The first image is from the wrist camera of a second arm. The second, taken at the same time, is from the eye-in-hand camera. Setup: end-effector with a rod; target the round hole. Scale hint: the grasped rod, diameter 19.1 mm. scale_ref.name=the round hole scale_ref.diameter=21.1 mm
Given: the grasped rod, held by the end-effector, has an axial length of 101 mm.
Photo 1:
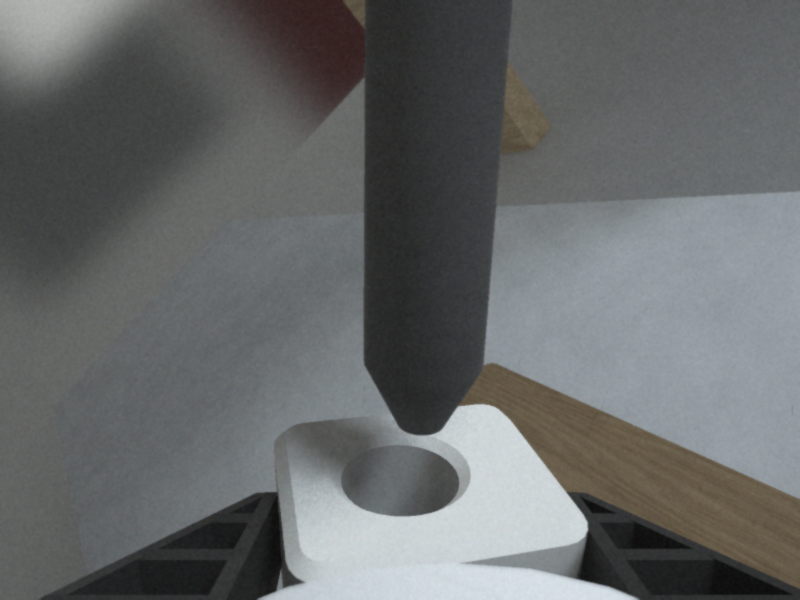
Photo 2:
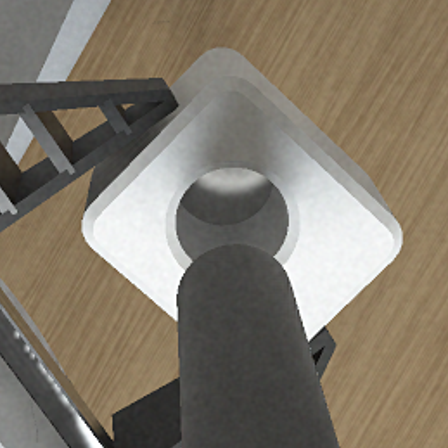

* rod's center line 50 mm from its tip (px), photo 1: (434, 107)
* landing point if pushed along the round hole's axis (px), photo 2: (226, 248)
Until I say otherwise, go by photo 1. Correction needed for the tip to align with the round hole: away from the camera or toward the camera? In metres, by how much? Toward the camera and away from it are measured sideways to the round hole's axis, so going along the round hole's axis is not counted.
away, 0.003 m
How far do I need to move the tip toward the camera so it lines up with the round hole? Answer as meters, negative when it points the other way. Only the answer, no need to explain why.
-0.003
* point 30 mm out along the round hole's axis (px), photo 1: (405, 312)
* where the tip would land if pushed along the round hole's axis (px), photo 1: (418, 481)
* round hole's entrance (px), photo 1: (400, 469)
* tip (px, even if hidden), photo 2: (230, 272)
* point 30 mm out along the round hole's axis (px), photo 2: (245, 290)
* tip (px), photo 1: (420, 422)
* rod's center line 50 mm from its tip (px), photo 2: (254, 419)
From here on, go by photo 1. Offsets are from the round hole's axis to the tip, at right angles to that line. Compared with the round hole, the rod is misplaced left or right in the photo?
Right
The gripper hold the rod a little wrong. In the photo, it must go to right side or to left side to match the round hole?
Left side
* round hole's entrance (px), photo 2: (232, 225)
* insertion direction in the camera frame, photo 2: [-0.05, -0.25, 0.97]
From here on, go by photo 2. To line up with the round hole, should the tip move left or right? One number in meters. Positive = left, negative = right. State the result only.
-0.002
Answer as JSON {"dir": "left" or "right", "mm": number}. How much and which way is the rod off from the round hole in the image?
{"dir": "left", "mm": 2}
